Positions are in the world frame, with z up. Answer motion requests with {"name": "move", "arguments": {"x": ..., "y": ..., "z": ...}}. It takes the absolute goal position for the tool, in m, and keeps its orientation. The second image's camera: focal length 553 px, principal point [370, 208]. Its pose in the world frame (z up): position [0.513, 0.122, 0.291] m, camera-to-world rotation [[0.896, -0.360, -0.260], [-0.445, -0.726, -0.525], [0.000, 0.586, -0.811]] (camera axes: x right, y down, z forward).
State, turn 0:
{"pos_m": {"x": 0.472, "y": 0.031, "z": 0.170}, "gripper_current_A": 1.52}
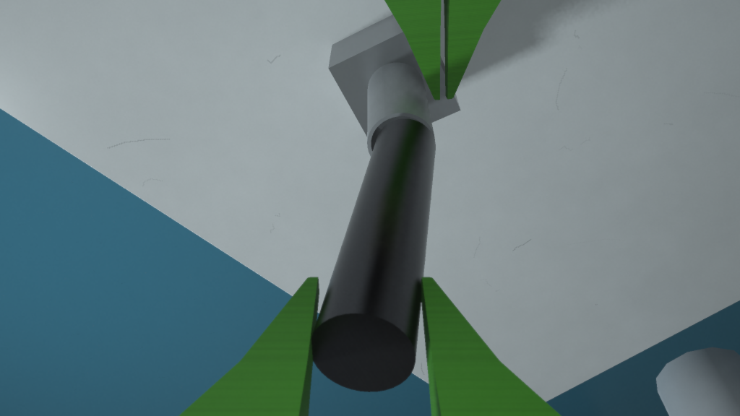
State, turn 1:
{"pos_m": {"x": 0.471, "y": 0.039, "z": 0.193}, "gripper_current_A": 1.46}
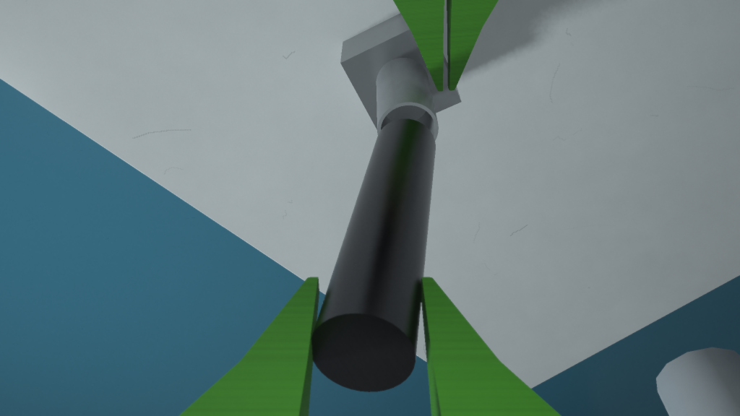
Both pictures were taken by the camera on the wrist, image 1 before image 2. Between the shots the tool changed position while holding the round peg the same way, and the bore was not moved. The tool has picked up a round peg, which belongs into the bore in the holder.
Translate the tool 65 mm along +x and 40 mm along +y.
{"name": "move", "arguments": {"x": 0.536, "y": 0.079, "z": 0.193}}

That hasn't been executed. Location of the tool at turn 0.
{"x": 0.472, "y": 0.031, "z": 0.170}

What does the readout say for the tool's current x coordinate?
0.471
